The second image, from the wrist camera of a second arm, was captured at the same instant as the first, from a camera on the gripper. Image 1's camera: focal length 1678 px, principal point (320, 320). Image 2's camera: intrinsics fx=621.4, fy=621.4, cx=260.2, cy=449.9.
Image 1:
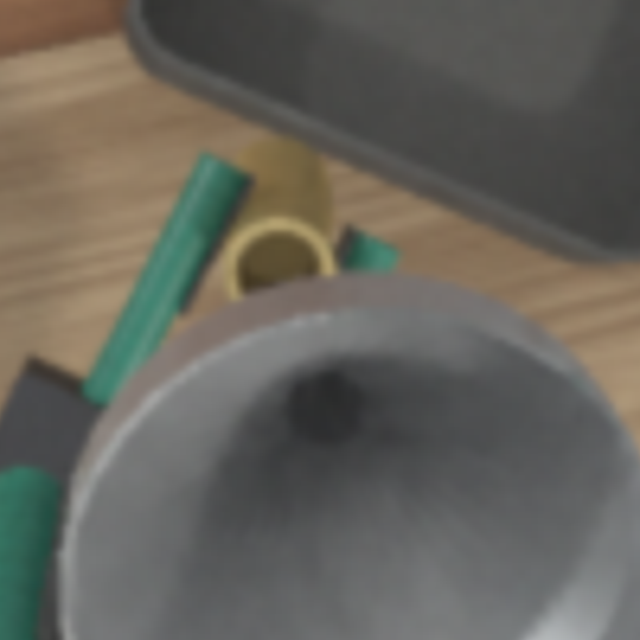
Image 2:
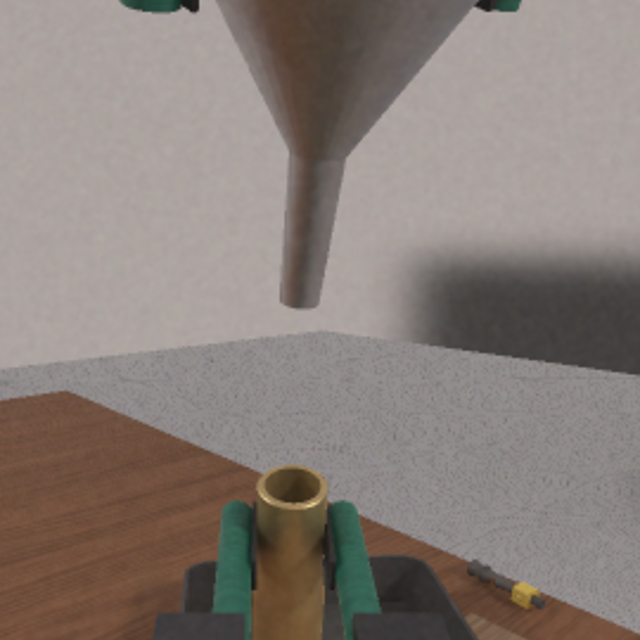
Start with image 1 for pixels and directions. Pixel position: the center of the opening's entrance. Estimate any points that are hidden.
(279, 273)

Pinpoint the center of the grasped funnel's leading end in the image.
(306, 320)

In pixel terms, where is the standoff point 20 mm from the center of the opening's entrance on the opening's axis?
(279, 306)

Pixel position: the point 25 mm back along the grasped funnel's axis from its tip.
(322, 390)

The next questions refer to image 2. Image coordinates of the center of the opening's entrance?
(292, 484)

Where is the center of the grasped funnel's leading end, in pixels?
(299, 300)

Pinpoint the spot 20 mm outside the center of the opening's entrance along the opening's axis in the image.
(295, 420)

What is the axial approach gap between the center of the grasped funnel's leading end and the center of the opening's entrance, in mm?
47.5

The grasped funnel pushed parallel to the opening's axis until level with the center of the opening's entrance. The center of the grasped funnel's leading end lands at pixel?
(292, 469)

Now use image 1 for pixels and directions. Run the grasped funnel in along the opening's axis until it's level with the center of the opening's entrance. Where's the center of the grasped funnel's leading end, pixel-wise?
(300, 238)

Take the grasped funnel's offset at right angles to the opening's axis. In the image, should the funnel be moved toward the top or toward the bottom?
Bottom

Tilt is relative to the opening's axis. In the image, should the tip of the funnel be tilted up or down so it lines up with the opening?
down

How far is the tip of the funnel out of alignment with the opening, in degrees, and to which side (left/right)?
3 degrees, left

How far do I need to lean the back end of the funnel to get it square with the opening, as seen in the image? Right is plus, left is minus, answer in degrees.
-3°

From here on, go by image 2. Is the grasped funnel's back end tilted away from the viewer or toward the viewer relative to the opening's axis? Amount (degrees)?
1° toward

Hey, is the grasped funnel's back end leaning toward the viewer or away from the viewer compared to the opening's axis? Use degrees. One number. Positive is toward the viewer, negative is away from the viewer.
1

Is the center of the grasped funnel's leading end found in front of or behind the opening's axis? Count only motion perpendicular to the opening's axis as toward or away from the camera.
Behind

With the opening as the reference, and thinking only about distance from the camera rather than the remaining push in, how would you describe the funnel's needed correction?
Closer to the camera
